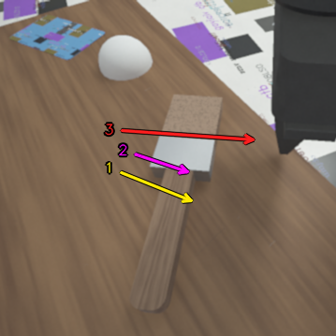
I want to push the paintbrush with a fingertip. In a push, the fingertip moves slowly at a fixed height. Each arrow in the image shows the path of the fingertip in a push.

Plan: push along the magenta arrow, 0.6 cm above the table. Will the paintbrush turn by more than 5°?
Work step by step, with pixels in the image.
The push goes from (135, 154) to (187, 171).
In the image, it goes mostly right.
The center of mass is at (182, 168).
The push's line passes through the center of mass.
Pushing right, through the center of mass, slides it with almost no turn.
Answer: No
